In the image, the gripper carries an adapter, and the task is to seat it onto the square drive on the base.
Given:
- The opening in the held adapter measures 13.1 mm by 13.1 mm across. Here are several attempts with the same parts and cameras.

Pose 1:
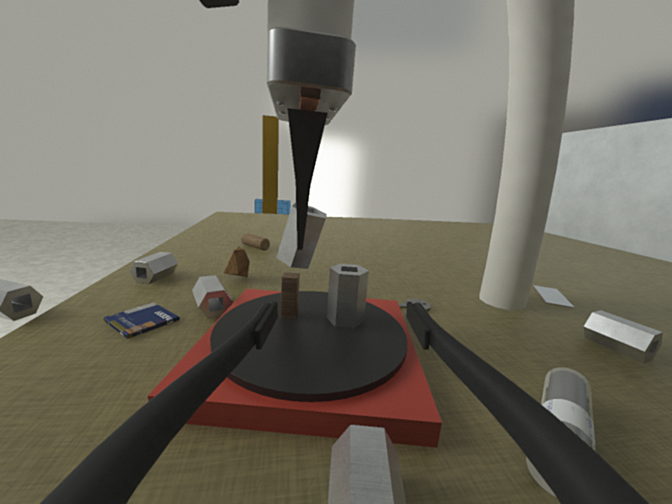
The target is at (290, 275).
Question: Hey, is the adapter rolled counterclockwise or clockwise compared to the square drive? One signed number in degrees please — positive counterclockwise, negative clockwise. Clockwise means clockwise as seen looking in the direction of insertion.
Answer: 32
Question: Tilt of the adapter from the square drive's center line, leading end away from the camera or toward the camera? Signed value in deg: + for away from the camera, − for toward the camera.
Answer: 8
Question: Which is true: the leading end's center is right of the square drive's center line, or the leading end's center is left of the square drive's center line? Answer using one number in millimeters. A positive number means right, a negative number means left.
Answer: 2.1

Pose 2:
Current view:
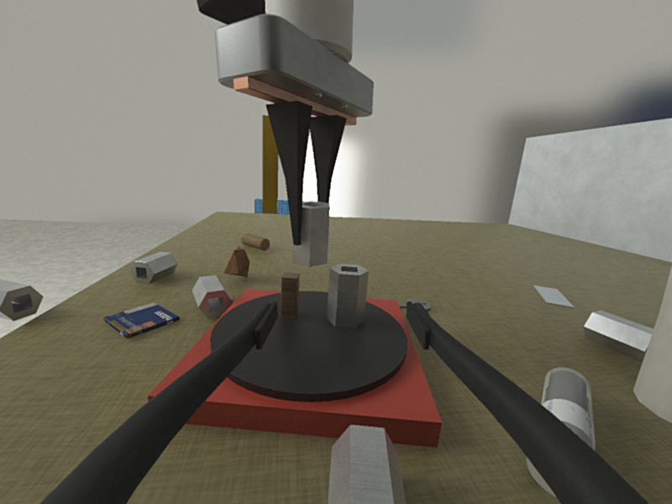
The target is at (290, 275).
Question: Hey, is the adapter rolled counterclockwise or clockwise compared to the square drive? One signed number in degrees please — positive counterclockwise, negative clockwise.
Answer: -24
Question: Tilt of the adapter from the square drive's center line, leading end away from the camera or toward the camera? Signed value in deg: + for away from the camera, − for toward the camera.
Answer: 5
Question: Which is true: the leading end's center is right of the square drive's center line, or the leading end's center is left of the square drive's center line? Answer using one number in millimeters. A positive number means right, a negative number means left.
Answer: 15.0

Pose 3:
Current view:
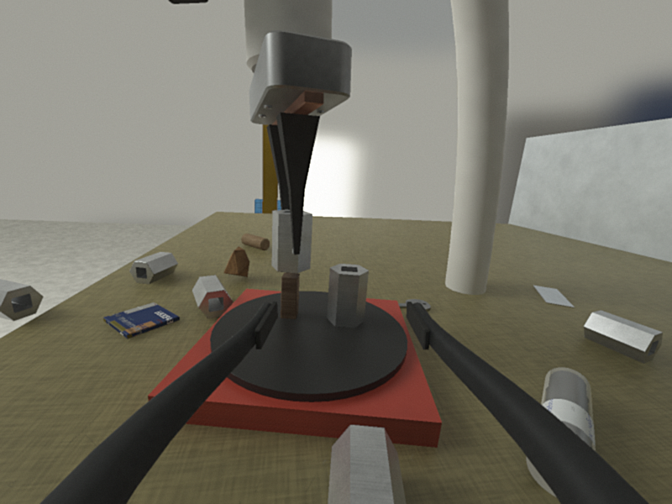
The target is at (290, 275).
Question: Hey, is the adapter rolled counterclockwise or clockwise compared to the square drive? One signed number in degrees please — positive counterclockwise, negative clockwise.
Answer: 0
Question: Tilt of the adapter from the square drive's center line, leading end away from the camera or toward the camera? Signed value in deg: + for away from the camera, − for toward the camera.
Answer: 0
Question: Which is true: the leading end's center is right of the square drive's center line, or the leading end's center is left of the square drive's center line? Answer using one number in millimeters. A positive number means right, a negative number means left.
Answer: 0.0

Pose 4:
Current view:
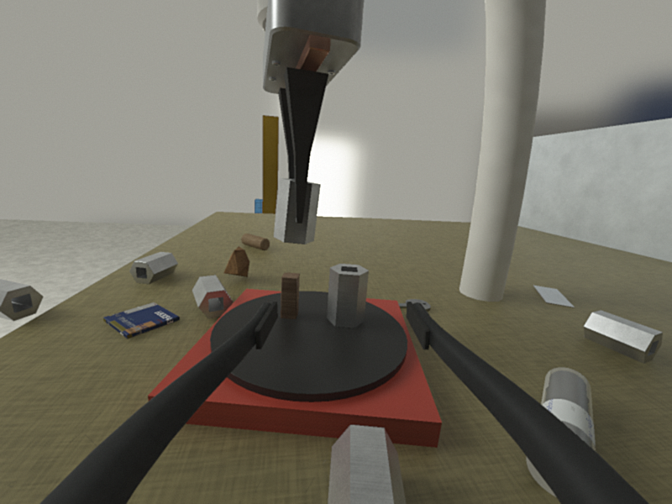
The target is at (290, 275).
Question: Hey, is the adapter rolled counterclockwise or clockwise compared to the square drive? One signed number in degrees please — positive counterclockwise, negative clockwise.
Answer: 12
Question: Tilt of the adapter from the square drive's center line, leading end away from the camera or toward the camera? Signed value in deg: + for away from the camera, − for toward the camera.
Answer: 1
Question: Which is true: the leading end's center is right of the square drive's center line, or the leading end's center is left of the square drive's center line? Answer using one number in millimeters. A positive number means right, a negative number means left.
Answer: 1.7

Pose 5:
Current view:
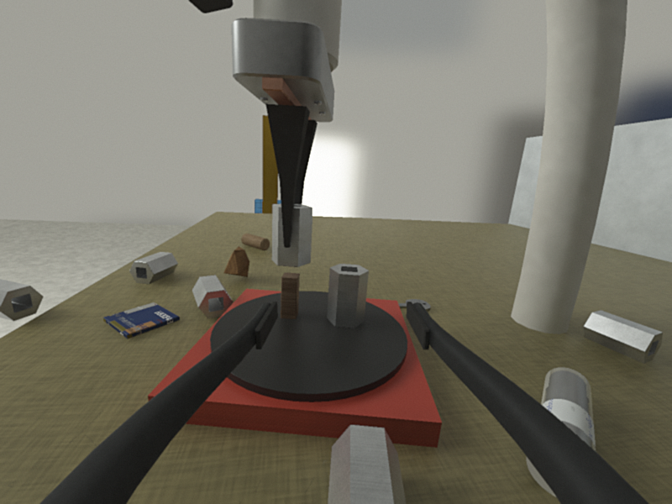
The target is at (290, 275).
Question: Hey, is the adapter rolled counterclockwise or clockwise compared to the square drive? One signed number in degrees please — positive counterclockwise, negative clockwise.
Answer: 0
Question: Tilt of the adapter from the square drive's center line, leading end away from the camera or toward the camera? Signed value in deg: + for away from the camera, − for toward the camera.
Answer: 0
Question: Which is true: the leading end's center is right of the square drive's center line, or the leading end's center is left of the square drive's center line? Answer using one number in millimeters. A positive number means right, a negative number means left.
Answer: 0.0

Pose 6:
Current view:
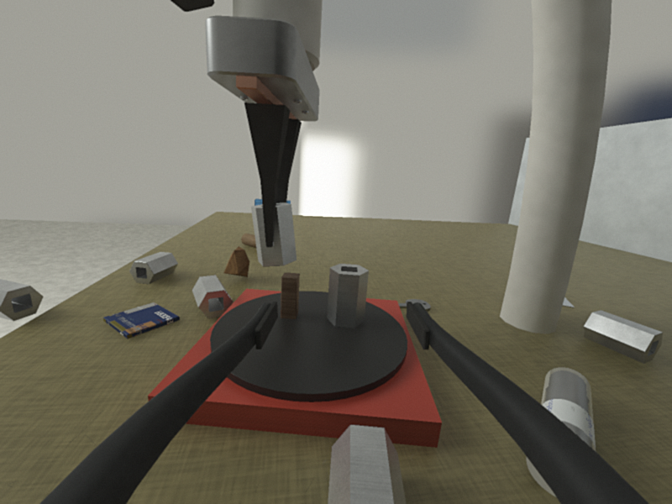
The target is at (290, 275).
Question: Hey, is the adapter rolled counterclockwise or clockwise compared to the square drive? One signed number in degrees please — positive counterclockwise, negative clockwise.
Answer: 0
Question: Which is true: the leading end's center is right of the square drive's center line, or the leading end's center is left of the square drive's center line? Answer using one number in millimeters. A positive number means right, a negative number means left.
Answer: -10.7

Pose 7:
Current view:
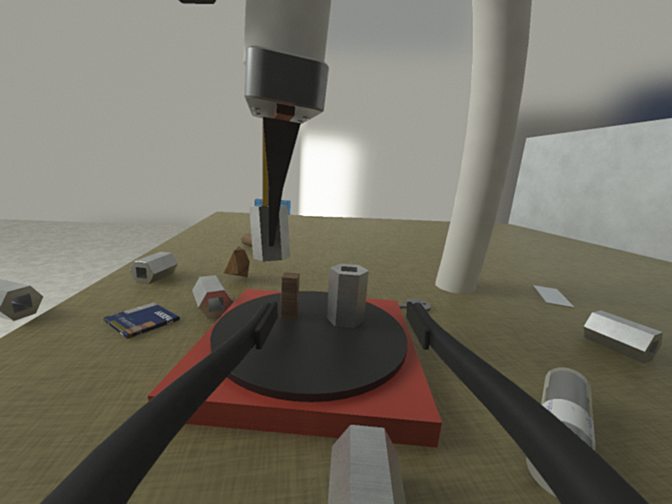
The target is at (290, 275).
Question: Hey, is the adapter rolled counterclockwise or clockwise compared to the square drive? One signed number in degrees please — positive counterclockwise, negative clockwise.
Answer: 16
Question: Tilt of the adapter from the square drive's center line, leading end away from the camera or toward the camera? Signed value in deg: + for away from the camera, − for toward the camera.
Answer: -6
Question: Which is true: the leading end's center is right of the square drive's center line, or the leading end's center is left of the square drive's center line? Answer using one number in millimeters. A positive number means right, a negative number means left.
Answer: -15.5
